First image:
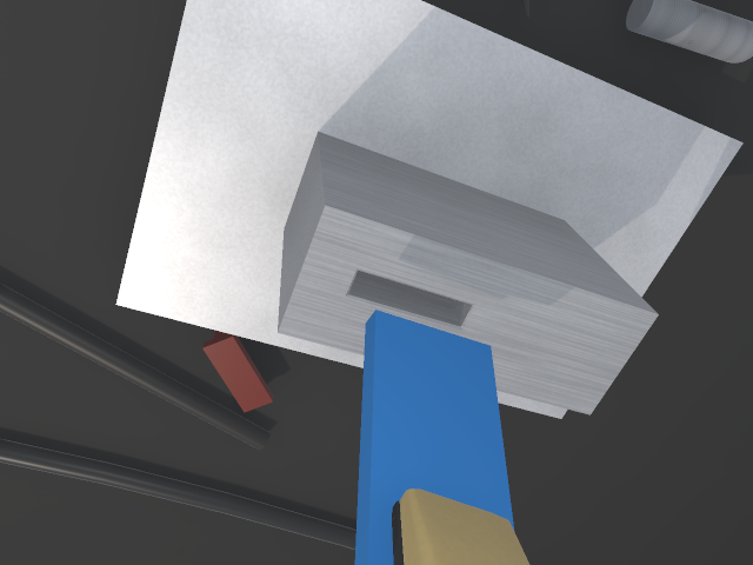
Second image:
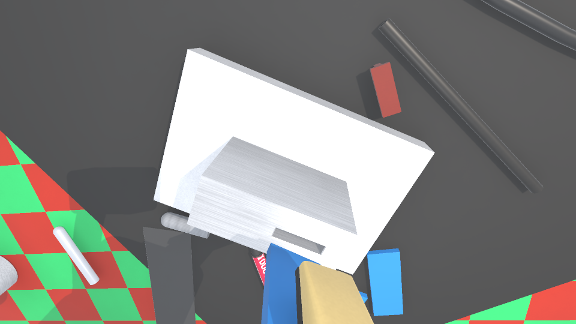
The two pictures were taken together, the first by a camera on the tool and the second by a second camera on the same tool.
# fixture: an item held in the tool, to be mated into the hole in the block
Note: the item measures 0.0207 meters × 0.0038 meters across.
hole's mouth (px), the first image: (411, 300)
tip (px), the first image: (429, 333)
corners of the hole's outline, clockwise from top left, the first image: (358, 271), (472, 306), (461, 328), (348, 295)
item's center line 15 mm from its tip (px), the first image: (433, 417)
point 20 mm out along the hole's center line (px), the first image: (433, 369)
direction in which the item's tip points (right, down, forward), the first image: [0.02, -0.75, 0.67]
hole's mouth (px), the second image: (298, 241)
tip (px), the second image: (293, 257)
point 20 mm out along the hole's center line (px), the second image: (295, 279)
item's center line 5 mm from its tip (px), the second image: (294, 263)
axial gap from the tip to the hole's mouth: 0.0099 m
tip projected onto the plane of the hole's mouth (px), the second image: (295, 240)
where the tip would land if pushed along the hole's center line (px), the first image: (418, 302)

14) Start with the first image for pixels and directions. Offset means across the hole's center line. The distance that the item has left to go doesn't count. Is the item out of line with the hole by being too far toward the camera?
No

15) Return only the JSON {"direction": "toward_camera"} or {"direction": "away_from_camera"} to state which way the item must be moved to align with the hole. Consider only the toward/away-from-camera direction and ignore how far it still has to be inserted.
{"direction": "toward_camera"}

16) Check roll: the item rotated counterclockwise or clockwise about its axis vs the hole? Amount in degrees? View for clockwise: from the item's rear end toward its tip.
clockwise, 2.6°

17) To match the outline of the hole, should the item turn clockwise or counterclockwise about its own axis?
counterclockwise

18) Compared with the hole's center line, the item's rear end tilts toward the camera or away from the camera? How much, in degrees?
away, 17.0°

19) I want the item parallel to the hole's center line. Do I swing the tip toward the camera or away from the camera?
away

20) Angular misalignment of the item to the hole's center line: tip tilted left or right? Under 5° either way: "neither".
right

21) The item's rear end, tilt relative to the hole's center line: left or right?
left

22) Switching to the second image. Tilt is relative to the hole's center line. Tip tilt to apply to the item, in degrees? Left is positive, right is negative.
-6.0°

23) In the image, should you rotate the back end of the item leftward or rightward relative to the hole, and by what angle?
Leftward, 6.0°
